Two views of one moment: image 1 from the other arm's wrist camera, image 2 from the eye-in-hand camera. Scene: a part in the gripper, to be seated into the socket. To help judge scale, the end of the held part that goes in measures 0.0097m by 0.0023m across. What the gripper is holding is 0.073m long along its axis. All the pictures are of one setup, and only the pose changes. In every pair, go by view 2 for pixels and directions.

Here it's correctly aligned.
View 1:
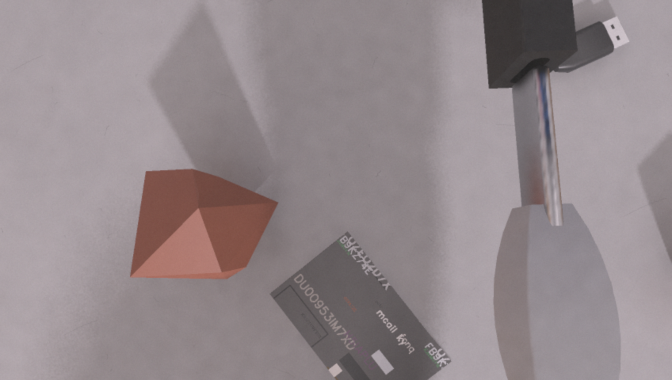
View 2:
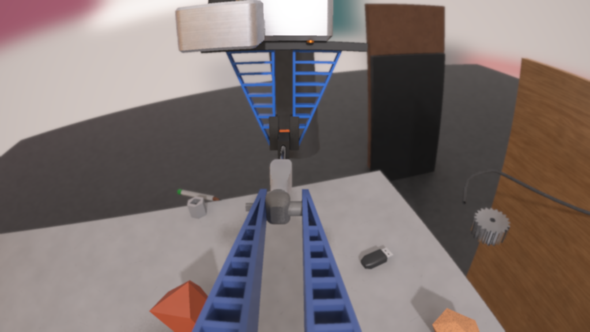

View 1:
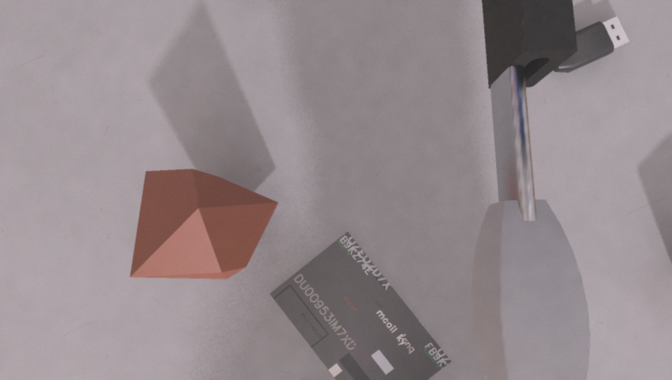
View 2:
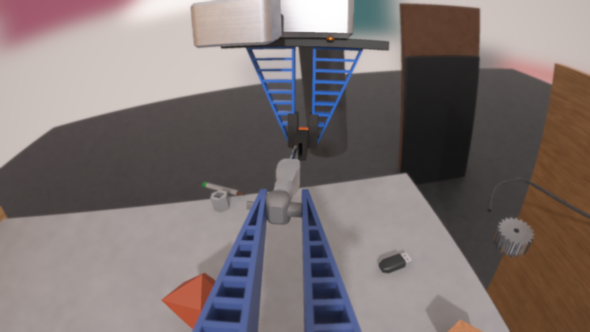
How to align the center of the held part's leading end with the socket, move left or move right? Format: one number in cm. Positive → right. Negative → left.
0.2

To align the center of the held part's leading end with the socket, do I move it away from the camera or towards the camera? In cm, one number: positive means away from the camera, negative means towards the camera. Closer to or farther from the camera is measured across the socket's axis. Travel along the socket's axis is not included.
-0.2

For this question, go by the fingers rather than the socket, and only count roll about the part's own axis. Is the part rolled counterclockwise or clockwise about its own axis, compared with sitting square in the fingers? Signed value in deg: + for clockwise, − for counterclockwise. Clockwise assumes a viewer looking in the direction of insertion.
0

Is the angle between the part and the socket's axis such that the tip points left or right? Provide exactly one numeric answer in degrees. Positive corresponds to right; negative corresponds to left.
0

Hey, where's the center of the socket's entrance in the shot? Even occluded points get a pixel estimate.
(300, 150)

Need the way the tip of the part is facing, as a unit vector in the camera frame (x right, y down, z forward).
[0.12, -0.41, 0.91]

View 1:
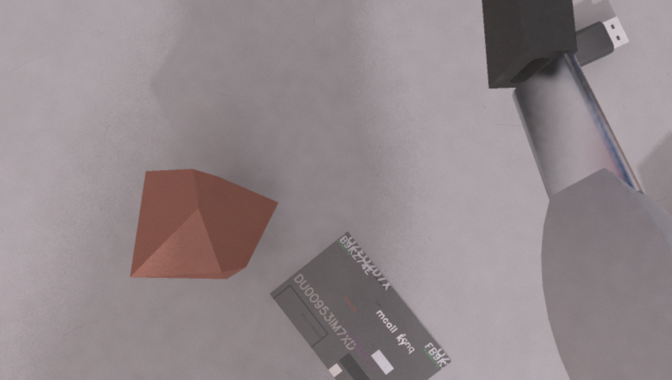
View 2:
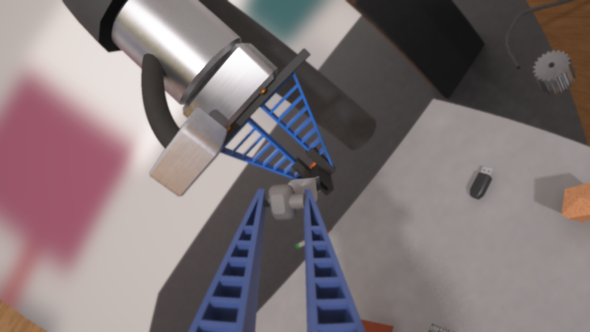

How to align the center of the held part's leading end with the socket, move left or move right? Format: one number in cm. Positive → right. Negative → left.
0.2

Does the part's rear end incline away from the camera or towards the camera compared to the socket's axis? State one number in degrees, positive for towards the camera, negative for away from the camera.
23

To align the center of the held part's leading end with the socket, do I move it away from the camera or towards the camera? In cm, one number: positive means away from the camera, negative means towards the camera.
0.3

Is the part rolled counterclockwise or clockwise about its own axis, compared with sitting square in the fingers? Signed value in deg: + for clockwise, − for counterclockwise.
-7

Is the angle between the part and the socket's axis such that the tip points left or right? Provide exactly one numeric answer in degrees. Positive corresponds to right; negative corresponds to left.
14

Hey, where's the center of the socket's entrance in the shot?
(322, 185)

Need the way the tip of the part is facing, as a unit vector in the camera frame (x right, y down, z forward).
[0.31, -0.07, 0.95]

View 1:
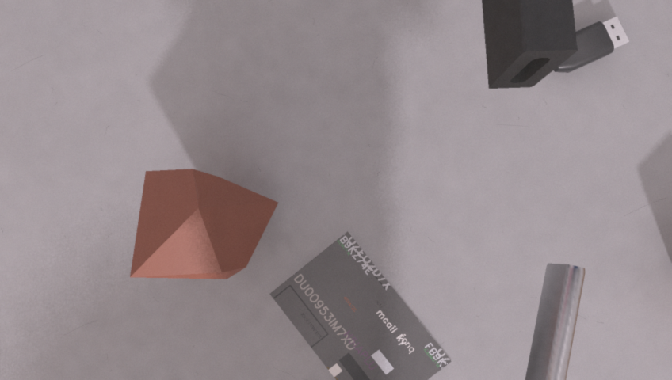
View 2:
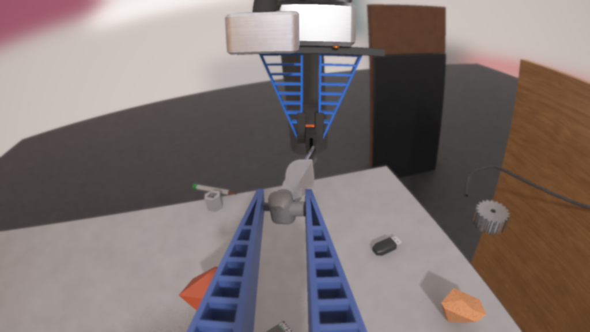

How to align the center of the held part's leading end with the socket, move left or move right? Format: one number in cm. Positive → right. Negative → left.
-0.1

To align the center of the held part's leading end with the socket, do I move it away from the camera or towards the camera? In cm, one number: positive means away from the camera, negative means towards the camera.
0.4

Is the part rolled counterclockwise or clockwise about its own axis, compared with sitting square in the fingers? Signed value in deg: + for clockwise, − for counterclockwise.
-8

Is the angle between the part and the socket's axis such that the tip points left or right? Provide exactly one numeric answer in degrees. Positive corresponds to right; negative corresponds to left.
15

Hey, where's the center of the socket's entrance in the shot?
(311, 144)

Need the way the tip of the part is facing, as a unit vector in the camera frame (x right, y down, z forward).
[0.27, -0.40, 0.88]

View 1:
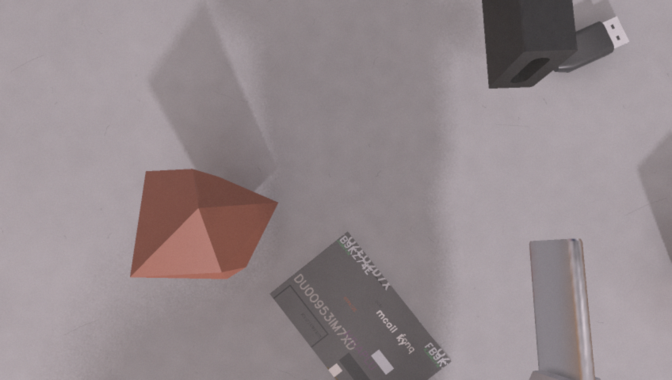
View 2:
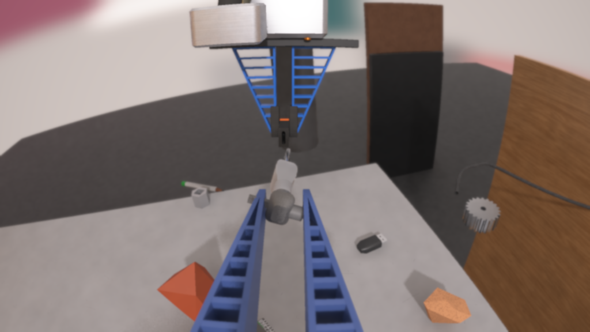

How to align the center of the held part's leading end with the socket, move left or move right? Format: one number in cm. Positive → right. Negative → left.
-0.3

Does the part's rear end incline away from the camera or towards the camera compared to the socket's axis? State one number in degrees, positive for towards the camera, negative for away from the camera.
2

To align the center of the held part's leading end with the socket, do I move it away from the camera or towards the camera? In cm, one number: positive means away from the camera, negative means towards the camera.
-0.3

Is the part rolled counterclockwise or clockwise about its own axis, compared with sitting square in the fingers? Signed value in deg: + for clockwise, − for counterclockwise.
17

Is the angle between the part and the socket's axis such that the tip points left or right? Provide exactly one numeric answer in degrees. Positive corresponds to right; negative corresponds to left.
1

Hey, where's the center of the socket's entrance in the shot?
(283, 137)

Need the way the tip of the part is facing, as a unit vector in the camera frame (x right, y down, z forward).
[0.02, -0.38, 0.93]

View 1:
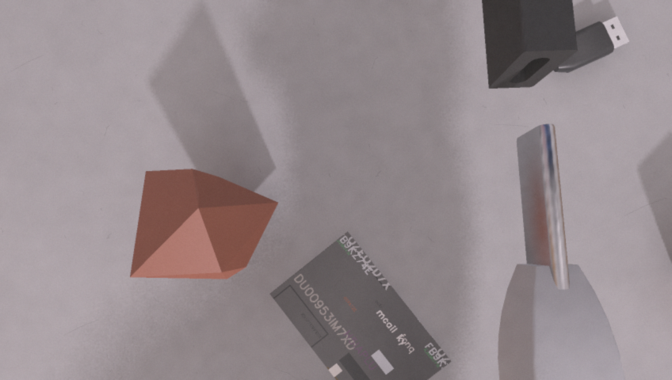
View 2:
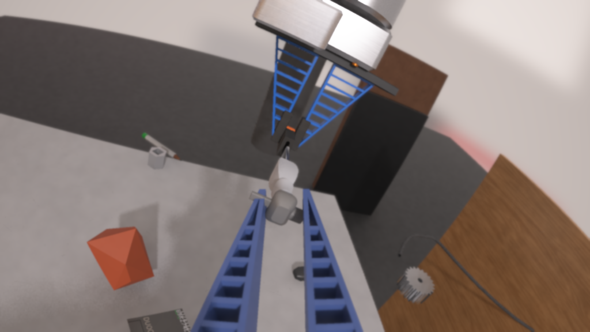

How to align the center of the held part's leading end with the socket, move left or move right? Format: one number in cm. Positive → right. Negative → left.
0.0

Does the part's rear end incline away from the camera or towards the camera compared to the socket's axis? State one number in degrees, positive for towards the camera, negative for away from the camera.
0

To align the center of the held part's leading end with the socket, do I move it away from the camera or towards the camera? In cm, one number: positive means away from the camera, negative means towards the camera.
0.0

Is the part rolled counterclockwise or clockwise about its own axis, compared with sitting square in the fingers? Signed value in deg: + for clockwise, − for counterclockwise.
26

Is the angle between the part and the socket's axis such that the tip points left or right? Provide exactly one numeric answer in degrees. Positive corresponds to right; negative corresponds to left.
0

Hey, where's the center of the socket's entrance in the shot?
(285, 147)

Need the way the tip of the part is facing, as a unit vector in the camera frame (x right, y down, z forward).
[0.00, -0.40, 0.92]
